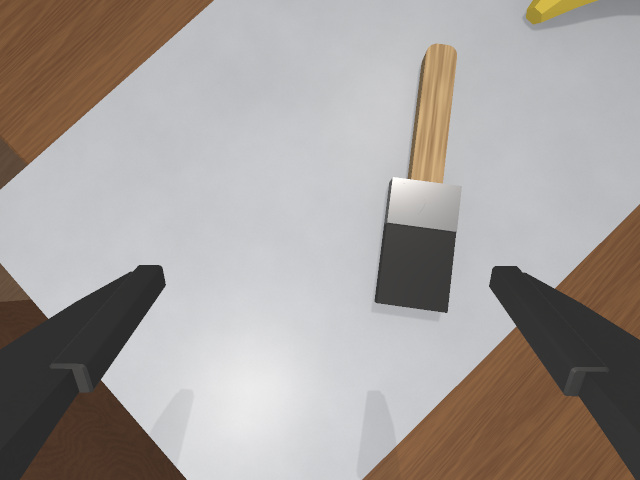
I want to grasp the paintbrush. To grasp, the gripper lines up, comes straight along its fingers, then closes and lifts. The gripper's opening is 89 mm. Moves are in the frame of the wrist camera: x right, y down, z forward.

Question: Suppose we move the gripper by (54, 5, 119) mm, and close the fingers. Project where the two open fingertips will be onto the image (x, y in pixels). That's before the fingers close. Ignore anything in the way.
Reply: (340, 266) and (497, 266)

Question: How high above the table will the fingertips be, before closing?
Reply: 7 mm

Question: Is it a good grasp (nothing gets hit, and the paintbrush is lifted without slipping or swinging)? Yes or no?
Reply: Yes

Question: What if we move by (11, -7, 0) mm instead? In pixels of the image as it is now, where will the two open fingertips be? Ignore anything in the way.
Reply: (203, 250) and (528, 250)

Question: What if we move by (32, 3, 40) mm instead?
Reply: (291, 275) and (532, 275)

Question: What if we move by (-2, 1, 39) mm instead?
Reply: (198, 269) and (439, 269)

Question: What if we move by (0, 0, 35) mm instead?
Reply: (201, 267) and (449, 267)

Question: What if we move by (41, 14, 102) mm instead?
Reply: (317, 284) and (487, 285)

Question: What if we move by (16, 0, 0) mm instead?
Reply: (223, 275) and (548, 276)

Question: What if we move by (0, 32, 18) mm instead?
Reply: (186, 370) and (466, 372)

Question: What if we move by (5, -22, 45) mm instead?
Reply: (222, 207) and (453, 207)
